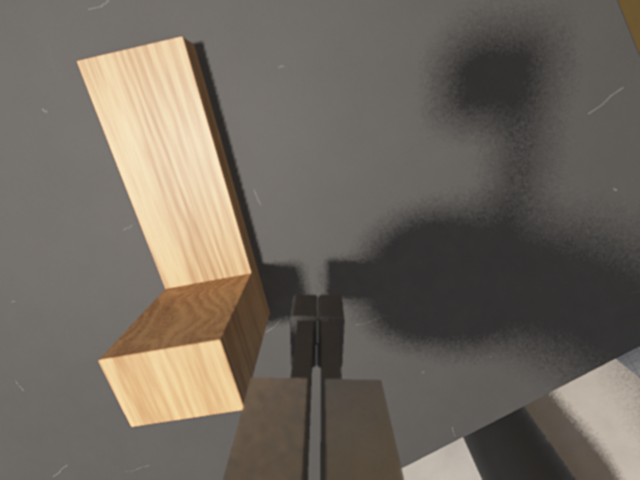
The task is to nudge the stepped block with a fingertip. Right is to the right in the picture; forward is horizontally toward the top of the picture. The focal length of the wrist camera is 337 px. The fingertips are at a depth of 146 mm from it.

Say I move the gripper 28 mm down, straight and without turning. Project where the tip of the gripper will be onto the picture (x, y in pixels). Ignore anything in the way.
[318, 287]

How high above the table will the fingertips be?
11 mm

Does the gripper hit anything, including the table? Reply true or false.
false

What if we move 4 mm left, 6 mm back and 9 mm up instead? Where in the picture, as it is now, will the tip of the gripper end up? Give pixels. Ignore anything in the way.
[307, 342]

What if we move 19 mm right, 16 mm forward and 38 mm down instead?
[354, 252]
